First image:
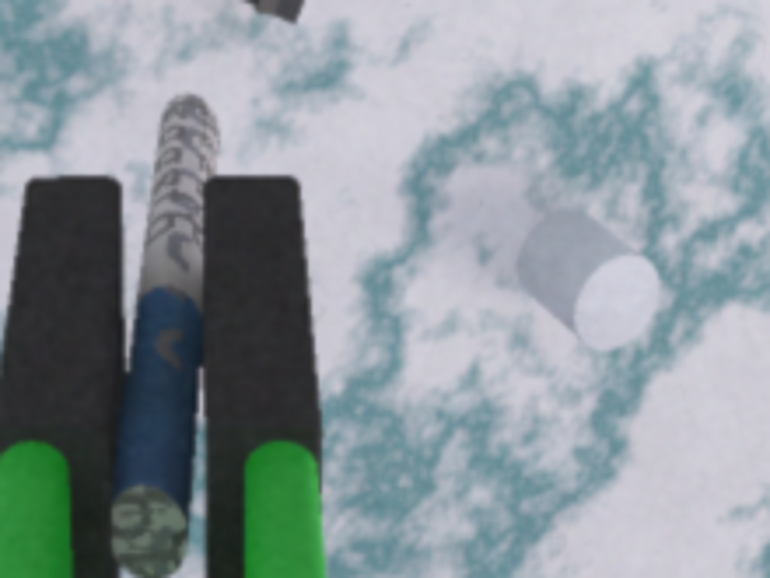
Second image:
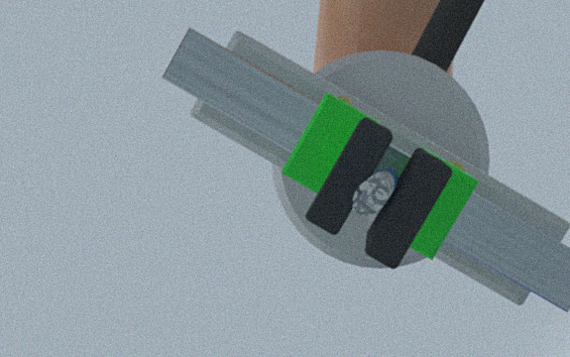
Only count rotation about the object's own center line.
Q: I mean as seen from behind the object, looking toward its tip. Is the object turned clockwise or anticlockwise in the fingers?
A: anticlockwise

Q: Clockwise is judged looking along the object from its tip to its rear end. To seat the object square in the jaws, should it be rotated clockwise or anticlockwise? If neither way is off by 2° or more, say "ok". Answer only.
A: anticlockwise

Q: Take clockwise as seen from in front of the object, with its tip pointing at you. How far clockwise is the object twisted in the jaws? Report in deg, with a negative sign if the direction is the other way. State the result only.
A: 7

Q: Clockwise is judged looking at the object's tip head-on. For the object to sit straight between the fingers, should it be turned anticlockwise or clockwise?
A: anticlockwise
